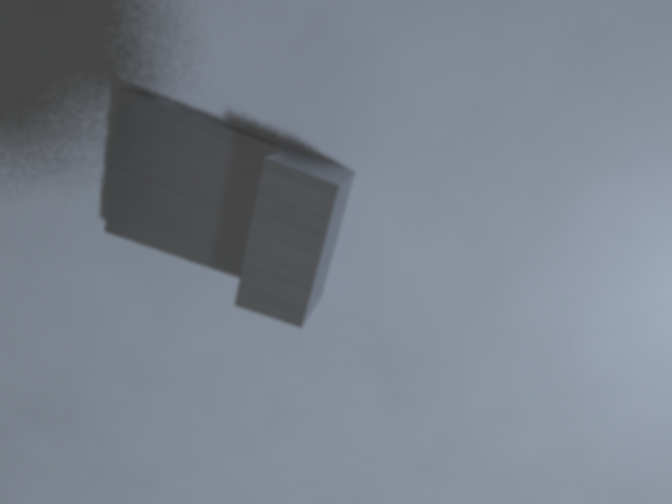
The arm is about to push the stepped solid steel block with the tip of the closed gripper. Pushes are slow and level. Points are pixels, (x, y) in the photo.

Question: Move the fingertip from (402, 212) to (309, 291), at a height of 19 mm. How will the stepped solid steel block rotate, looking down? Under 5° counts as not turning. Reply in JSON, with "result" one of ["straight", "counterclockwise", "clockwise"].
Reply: {"result": "clockwise"}
